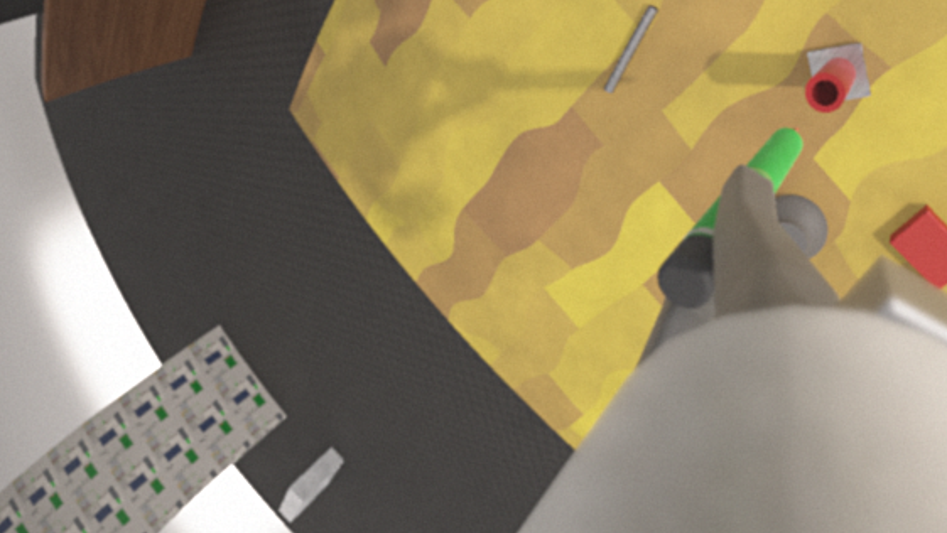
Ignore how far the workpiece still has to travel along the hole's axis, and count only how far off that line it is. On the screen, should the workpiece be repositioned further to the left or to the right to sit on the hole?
It should be repositioned further to the right.
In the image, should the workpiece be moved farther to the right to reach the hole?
Yes
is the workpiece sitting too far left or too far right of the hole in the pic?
too far left
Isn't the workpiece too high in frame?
No
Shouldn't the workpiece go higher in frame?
Yes
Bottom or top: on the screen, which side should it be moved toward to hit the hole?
top
